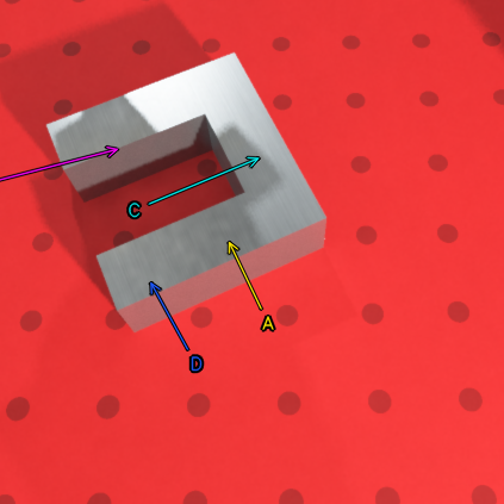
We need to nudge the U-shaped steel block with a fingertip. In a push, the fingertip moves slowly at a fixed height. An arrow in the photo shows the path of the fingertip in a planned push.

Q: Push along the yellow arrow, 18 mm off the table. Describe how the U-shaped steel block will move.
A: It slides along with almost no turn.
